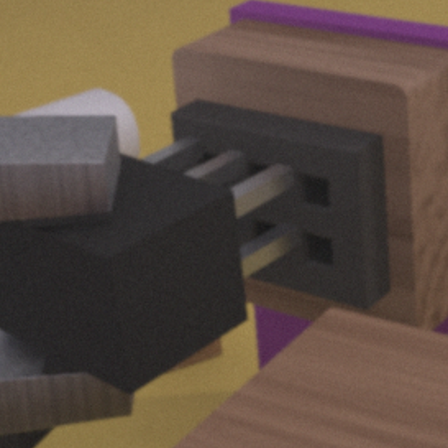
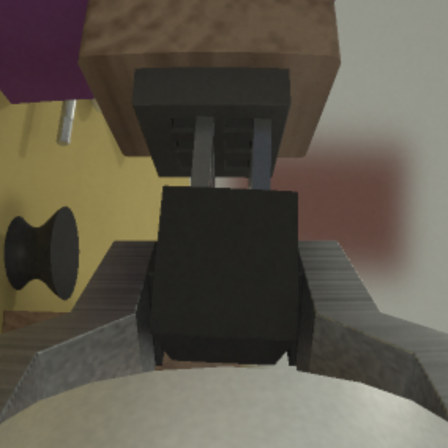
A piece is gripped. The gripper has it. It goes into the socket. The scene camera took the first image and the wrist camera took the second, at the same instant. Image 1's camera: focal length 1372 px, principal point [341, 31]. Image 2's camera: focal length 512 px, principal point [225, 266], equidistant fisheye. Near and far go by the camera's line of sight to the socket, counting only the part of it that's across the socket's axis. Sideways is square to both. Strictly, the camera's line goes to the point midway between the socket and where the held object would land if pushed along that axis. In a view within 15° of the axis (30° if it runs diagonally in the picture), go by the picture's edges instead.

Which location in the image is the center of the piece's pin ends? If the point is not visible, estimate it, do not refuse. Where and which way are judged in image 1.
[242, 188]
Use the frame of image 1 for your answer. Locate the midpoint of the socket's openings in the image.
[264, 209]
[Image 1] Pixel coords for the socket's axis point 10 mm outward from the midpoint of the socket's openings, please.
[232, 230]
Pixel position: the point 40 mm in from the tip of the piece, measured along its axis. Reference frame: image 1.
[77, 278]
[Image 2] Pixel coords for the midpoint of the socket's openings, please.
[213, 146]
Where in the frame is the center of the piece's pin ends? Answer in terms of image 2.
[232, 150]
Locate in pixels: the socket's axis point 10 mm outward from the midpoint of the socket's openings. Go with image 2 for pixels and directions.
[212, 186]
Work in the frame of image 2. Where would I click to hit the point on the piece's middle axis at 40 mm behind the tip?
[224, 321]
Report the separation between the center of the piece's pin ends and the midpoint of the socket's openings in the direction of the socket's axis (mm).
2.3 mm
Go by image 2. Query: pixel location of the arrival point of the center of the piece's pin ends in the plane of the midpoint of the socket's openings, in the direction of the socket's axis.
[232, 141]
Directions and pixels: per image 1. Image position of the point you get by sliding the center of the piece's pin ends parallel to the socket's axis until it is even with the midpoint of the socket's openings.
[249, 184]
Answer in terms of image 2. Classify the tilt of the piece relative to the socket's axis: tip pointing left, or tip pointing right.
right
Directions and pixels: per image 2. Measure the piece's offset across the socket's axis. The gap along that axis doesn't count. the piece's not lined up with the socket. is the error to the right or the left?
to the right
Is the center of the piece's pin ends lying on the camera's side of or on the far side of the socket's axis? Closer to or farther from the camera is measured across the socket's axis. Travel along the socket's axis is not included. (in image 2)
camera's side
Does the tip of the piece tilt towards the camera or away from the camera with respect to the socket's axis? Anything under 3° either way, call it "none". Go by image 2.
away
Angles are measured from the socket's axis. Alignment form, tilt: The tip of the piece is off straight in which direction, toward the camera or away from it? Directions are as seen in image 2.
The tip is off straight by 7° away from the camera.
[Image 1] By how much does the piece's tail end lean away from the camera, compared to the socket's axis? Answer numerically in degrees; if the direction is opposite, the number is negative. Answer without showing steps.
7
